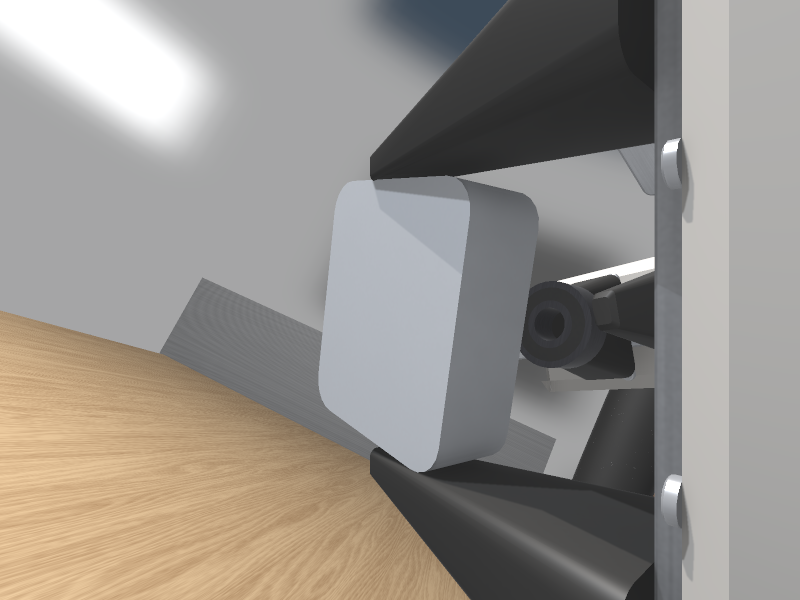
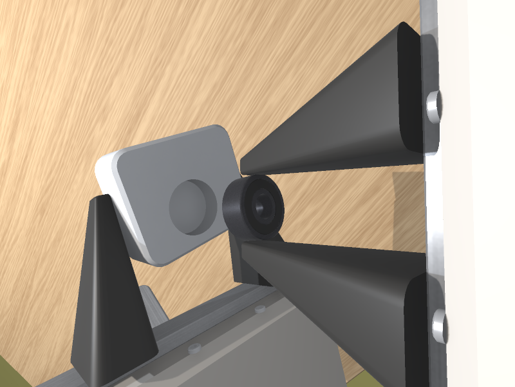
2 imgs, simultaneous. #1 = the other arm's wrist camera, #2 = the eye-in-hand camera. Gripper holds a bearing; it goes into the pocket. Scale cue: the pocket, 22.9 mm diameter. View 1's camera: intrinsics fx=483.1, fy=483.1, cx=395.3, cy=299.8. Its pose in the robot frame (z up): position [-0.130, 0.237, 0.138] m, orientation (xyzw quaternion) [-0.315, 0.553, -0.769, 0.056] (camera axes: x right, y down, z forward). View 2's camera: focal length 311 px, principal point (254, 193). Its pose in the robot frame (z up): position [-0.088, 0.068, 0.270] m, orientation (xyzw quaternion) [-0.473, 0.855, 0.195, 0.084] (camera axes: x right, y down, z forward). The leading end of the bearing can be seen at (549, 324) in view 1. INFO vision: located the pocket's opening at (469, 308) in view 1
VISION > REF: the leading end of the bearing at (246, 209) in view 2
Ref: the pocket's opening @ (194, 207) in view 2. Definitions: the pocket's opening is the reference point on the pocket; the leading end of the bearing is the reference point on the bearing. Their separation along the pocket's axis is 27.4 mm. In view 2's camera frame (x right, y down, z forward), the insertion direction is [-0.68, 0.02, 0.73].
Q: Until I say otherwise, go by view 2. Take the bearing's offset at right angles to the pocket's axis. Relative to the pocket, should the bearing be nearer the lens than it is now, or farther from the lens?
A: Nearer
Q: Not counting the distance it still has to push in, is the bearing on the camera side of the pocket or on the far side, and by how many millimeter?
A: On the far side, 4 mm.
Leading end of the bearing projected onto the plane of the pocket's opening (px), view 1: (472, 325)
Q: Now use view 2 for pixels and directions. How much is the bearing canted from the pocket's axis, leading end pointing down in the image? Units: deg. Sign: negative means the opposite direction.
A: 6.9
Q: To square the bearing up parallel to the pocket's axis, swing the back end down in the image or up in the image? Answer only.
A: Down
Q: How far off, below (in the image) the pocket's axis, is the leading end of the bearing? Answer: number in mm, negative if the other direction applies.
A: 0
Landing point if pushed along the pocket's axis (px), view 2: (202, 208)
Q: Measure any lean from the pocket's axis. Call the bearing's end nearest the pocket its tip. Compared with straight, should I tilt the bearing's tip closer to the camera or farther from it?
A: Farther from the camera.
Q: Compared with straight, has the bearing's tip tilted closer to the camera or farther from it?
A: Closer to the camera.
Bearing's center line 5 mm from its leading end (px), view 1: (559, 325)
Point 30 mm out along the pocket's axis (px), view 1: (551, 309)
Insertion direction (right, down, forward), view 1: [-0.80, -0.02, -0.60]
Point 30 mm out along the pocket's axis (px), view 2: (242, 208)
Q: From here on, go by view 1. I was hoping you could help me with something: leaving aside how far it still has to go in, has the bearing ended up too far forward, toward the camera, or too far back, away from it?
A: forward
